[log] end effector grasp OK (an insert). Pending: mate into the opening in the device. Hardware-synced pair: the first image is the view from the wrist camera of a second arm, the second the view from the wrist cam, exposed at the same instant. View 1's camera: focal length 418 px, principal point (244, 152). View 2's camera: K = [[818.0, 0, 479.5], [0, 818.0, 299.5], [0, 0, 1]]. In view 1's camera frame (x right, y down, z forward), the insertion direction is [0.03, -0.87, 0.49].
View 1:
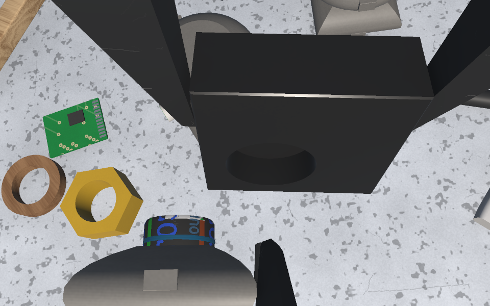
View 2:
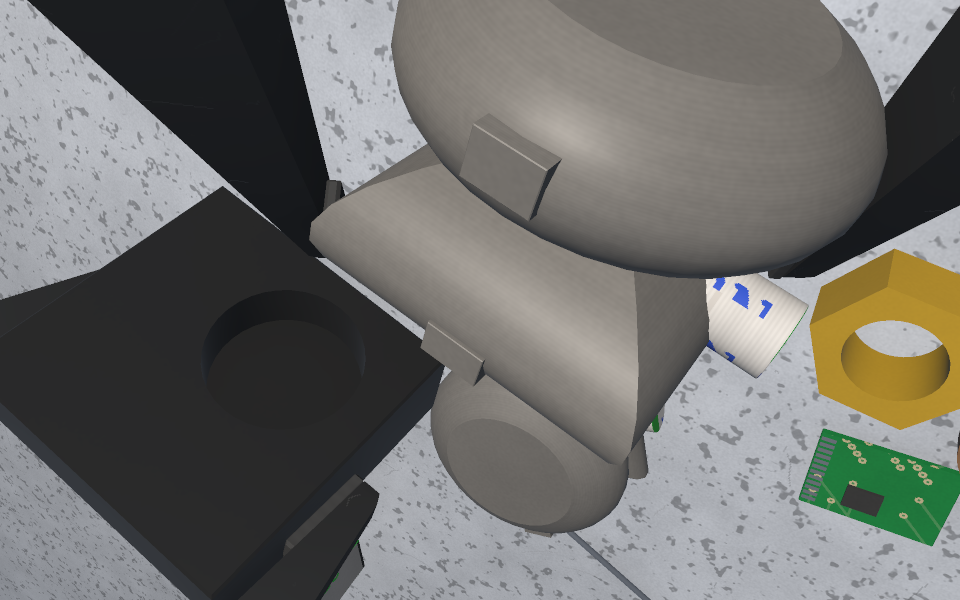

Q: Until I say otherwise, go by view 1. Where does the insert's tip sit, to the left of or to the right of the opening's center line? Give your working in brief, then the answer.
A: Tip at (180, 222), opening at (270, 166)
Gap along the axis ≈ 7.1 mm
Pushed straight in, it lands at (182, 199)
Its miss has a component of 85.4 px to the left
Scale that way ≈ 3.62 px/mm
Offset = 85.4 / 3.62 = 23.6 mm
=> left
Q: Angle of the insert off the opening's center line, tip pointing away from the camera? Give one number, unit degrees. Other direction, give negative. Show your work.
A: If it were straight, the insert would be seen about 71° from end-on
It's seen about 78° from end-on
Its back end leans 78 - 71 = 7° further from the camera, so its tip points nearer to the camera
=> -7
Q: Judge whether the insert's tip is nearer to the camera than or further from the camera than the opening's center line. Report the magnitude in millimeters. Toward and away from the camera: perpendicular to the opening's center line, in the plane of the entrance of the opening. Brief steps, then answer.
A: View 1: tip at (180, 222), opening at (270, 166)
View 2: tip at (529, 334), opening at (284, 356)
Let g be the gap along the axis, d the offset away from view 1's camera, and s the offset to the right in view 1
s ≈ -23.6 mm
In view 1 it looks 16.4 mm out along the axis: 0.89 g + 0.46 d + 0.06 s = 16.4
In view 2 it looks 34.2 mm across the axis (right is positive): 0.77 d - 0.64 s = 34.2
Solving: g = 7.2 mm, d = 24.8 mm
=> further, 24.8 mm
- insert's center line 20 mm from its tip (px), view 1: (177, 294)
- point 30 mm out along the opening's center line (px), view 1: (271, 288)
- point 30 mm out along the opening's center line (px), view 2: (281, 222)
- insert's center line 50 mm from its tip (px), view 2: (664, 18)
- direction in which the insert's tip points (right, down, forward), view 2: [-0.23, 0.66, 0.72]
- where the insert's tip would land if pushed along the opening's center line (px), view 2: (518, 359)
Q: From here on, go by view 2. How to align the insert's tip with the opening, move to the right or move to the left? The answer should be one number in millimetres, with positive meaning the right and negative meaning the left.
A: -33.4
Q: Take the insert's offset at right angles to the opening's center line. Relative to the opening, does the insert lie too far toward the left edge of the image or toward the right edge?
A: It lies too far toward the right edge.
